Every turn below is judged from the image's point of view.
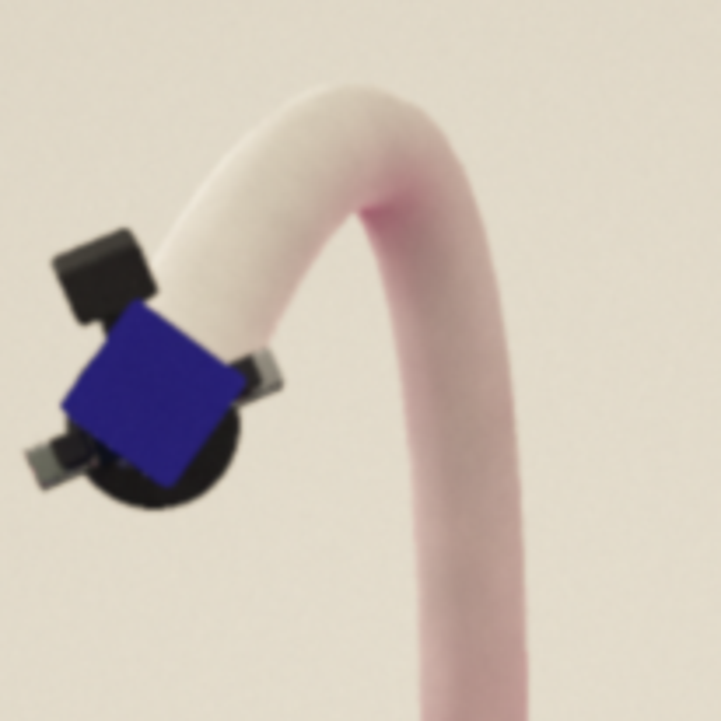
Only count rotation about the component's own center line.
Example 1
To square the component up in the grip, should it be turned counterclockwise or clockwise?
Clockwise
